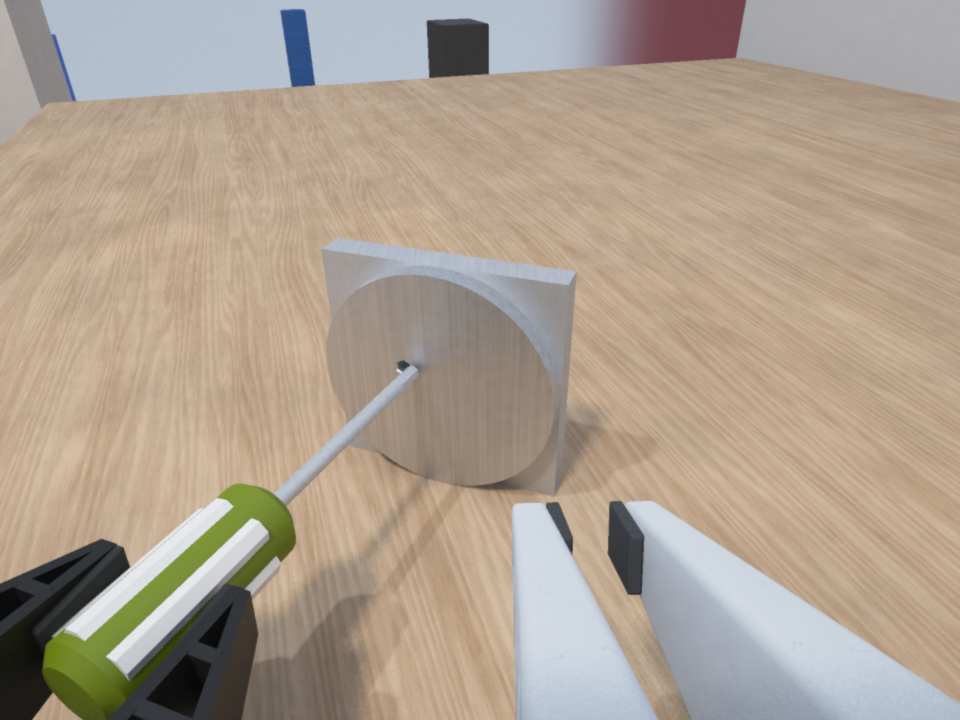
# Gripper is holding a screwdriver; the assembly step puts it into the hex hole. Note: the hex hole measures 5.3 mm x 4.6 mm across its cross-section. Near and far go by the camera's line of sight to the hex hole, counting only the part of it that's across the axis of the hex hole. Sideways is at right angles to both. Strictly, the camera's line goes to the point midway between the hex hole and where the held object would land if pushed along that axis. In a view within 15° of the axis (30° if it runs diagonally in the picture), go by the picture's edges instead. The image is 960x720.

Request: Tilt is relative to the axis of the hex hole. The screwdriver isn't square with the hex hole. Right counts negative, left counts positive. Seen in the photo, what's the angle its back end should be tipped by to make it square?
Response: -4°

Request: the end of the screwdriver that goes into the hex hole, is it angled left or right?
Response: right

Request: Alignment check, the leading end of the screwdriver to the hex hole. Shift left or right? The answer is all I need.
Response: Left

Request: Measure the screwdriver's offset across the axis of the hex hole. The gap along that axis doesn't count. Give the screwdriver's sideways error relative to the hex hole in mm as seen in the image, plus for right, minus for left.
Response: +3.3 mm

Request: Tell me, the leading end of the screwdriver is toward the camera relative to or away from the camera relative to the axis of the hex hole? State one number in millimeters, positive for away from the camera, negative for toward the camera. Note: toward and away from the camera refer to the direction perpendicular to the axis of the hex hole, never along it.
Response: -2.7

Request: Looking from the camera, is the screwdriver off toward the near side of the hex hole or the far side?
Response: Near side
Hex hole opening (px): [403, 367]
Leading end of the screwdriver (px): [413, 371]
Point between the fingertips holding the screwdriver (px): [180, 586]
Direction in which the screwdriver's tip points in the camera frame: [0.42, -0.47, 0.78]
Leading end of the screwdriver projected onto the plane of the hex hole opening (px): [414, 369]
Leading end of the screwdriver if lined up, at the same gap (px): [401, 369]
